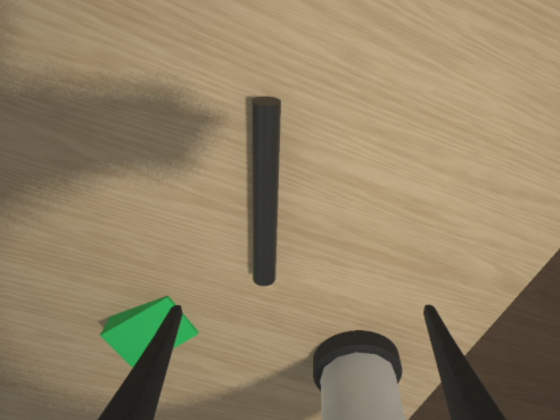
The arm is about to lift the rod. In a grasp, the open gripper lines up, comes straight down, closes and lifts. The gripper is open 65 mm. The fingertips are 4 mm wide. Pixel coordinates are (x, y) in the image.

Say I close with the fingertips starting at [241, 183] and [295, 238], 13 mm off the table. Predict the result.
It slips out of the fingers as they lift.
